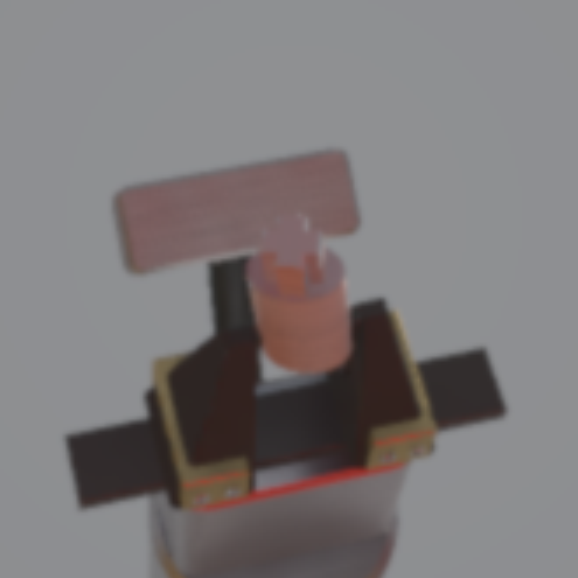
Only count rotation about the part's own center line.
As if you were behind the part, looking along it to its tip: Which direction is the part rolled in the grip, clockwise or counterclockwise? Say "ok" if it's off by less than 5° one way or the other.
counterclockwise
